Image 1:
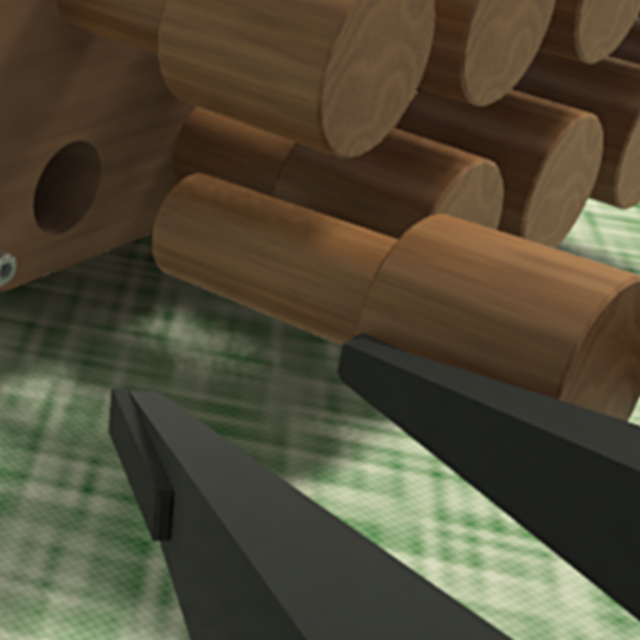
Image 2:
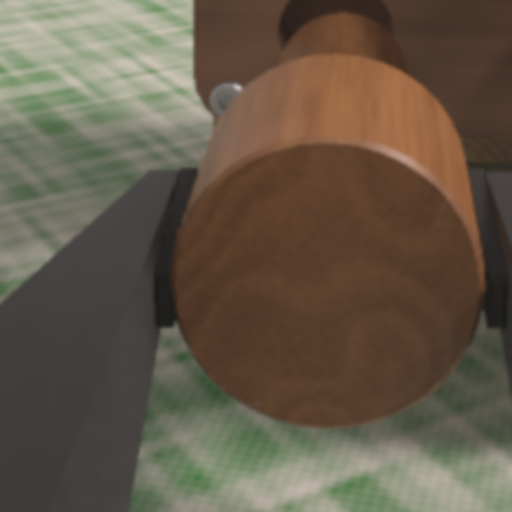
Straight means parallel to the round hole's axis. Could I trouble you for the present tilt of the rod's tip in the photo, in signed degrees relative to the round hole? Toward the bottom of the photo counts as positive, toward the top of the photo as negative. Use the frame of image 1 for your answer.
+3°
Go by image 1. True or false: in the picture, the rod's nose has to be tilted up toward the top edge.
True
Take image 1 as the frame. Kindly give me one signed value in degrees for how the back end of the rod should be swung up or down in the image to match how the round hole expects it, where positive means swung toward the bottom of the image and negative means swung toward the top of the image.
+3°
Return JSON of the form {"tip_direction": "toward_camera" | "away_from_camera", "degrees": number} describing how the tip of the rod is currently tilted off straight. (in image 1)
{"tip_direction": "away_from_camera", "degrees": 3}
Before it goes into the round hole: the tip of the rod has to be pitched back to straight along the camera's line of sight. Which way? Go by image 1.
Toward the lens
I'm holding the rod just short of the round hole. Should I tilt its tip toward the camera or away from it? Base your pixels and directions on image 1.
Toward the camera.
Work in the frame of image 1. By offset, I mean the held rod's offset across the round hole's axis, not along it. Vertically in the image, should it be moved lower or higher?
Lower
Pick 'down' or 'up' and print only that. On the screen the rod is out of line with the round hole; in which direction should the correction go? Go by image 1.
down
